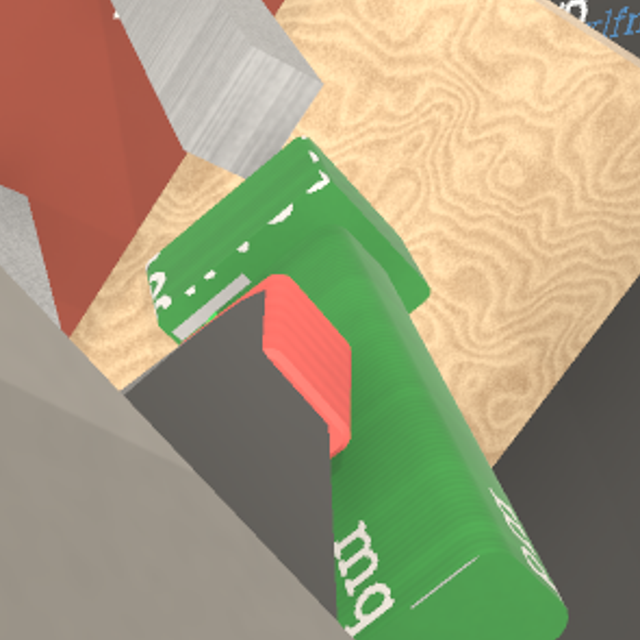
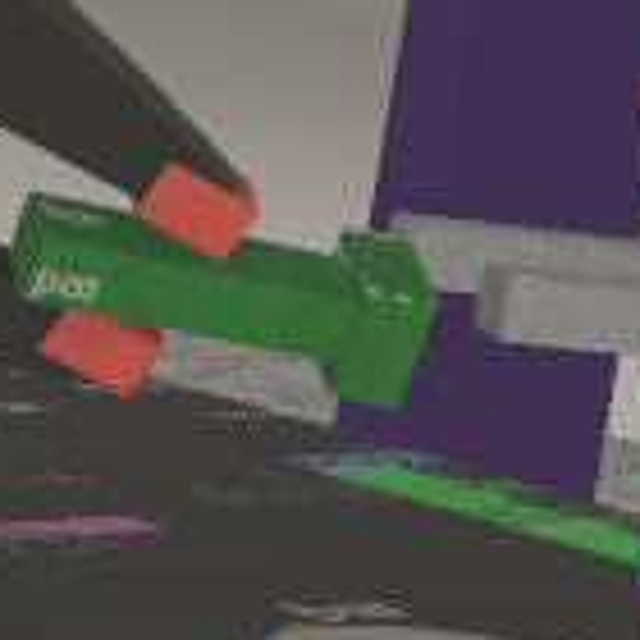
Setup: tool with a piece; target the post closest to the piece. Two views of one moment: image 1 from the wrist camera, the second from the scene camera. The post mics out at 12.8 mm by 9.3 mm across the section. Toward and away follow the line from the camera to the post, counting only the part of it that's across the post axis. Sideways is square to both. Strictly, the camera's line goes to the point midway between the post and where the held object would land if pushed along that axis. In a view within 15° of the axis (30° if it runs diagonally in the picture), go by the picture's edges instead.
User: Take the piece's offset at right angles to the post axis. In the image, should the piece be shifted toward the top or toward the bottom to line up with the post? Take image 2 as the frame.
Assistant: Toward the top
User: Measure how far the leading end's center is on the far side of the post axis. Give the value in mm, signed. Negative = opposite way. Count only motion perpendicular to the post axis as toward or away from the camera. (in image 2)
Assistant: 9.9
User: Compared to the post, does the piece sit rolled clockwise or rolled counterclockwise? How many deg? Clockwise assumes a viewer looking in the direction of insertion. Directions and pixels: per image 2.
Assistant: clockwise, 18°
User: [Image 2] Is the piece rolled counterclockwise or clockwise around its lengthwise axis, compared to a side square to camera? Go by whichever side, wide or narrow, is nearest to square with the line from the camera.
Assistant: clockwise
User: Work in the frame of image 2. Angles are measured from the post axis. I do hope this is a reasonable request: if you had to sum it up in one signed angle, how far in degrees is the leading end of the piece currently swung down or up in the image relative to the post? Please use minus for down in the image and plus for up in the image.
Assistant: -5°
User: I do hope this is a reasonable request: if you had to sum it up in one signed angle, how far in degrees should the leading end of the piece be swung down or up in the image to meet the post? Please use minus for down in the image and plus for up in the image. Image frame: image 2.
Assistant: +5°
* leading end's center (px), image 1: (276, 254)
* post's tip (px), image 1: (254, 116)
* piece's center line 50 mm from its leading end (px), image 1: (414, 598)
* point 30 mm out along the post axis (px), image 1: (345, 267)
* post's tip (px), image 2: (492, 300)
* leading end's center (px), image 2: (405, 324)
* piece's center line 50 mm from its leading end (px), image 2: (65, 252)
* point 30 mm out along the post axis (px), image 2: (287, 277)
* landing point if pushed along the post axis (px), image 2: (466, 330)
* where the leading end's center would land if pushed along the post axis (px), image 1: (252, 210)
